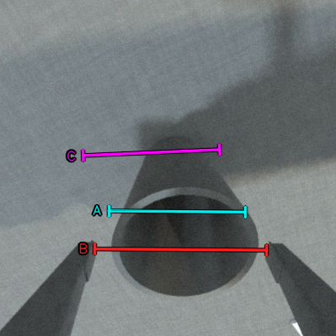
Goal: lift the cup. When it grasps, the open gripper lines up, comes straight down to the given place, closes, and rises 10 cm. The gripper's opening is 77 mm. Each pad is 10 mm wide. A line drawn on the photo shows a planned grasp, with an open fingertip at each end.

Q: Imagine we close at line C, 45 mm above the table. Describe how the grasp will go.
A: It slips out as the fingers close.
